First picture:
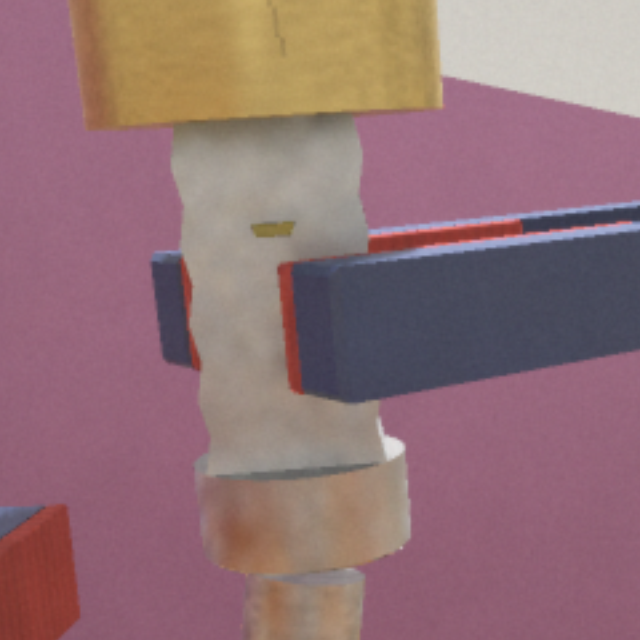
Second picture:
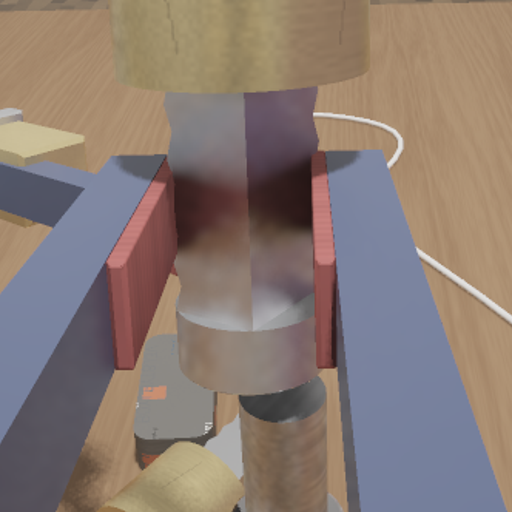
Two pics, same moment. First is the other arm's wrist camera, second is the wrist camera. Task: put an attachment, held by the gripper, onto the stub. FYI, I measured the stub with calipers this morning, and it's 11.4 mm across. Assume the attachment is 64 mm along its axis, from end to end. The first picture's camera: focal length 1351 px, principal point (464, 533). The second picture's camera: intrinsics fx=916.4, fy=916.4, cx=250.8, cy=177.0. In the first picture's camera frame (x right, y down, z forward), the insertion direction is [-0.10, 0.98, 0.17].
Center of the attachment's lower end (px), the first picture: (308, 543)
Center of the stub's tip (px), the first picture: (306, 572)
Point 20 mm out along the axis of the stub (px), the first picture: (323, 362)
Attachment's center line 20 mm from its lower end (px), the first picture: (287, 326)
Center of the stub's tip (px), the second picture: (282, 392)
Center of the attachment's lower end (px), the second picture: (253, 359)
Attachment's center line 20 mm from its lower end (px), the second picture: (247, 211)
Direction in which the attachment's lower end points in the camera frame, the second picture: [0.04, 0.96, 0.27]
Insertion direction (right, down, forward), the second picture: [0.05, 0.89, 0.45]
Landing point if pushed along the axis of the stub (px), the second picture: (254, 381)
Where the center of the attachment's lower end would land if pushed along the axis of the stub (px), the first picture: (305, 581)
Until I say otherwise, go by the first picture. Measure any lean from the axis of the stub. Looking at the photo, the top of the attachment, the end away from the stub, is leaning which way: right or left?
left
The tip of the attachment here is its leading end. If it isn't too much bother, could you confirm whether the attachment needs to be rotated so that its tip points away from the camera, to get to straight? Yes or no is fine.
No
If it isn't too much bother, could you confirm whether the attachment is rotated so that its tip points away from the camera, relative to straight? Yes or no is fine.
Yes
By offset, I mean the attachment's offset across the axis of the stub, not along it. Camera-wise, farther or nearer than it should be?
Nearer
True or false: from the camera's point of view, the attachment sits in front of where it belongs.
True
